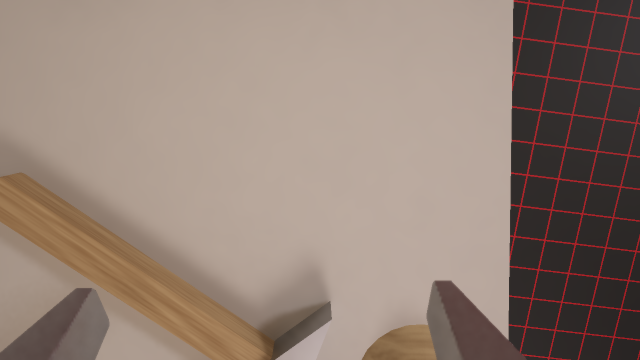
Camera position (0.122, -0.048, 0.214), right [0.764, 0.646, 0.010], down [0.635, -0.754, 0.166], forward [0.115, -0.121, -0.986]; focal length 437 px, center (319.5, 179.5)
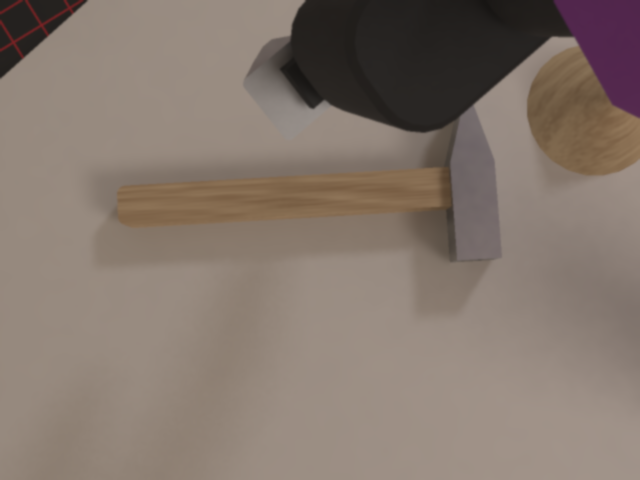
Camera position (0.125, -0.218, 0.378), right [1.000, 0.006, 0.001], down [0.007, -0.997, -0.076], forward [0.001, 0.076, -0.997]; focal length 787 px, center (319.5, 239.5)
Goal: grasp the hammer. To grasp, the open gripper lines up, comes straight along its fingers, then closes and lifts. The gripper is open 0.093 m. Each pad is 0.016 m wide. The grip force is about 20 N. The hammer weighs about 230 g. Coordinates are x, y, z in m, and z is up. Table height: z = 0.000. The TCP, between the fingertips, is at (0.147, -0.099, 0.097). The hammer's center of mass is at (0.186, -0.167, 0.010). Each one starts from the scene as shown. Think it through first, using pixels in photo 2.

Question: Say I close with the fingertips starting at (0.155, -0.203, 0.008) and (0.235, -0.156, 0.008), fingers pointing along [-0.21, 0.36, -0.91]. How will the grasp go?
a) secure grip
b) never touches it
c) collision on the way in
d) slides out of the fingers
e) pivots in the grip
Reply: Open fingertips: (383, 268) and (552, 170)
Their height above the table: 0.008 m
Way in: clear.
The fingers overlap it by 0.018 m from their tips.
Width at the pads: 0.032 m
Once gripped, the pads press on it head-on.
Weight: about 230 g
Center of mass: (449, 193)
The pads can hold that.
Answer: a

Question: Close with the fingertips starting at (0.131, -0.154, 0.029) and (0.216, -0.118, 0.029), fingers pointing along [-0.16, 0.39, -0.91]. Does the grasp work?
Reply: Open fingertips: (333, 156) and (523, 78)
Their height above the table: 0.029 m
Way in: clear.
Between the pads: nothing. They close 0.006 m short of it.
Answer: No.
